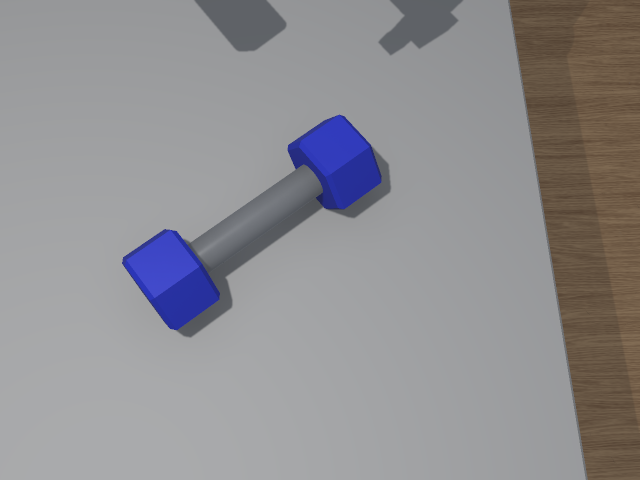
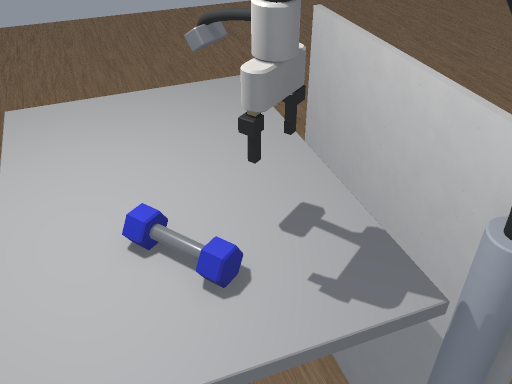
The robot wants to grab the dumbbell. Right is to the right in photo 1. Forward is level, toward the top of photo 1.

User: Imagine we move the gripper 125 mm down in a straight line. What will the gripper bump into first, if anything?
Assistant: Nothing
